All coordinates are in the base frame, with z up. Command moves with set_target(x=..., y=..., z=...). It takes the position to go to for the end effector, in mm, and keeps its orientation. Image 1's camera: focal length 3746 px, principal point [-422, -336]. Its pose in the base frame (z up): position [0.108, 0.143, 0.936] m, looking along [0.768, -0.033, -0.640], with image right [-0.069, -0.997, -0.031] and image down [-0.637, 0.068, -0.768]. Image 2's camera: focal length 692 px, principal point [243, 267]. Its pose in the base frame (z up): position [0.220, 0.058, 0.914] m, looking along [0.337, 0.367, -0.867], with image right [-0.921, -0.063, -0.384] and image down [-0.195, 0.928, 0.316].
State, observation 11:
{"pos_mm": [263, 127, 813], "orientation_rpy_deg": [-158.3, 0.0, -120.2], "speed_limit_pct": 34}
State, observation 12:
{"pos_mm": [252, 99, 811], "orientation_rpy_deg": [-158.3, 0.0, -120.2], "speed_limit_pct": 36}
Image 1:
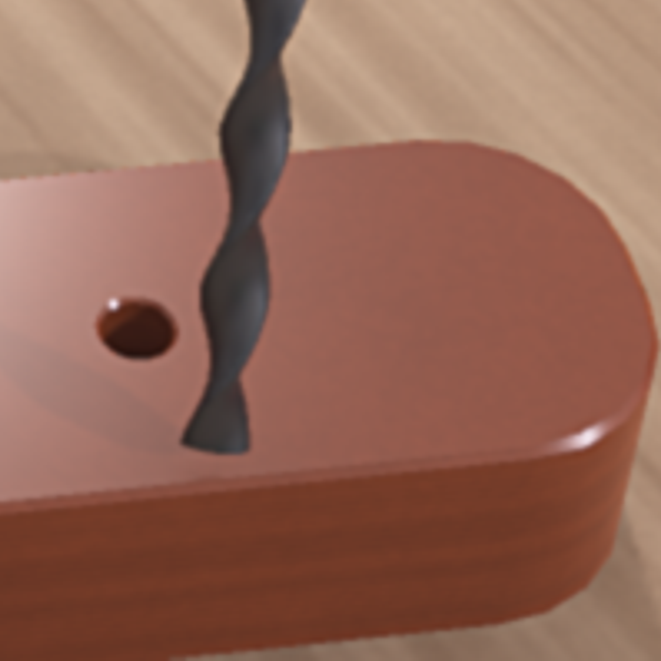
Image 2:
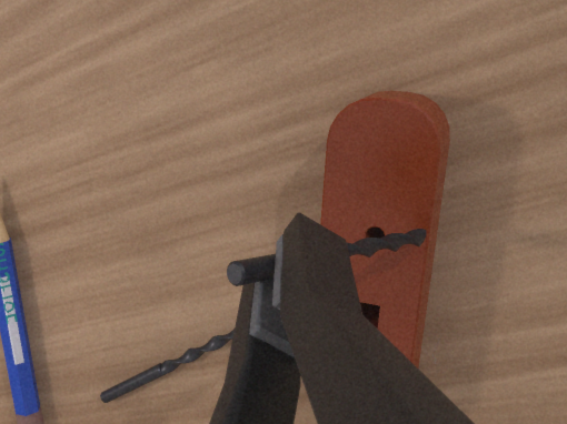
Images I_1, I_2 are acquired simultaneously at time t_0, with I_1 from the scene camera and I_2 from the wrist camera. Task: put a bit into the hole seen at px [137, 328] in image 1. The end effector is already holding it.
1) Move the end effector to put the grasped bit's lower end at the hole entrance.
set_target(x=262, y=101, z=809)

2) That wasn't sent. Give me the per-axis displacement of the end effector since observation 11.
[-11, -28, -2]

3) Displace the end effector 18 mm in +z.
set_target(x=252, y=99, z=829)
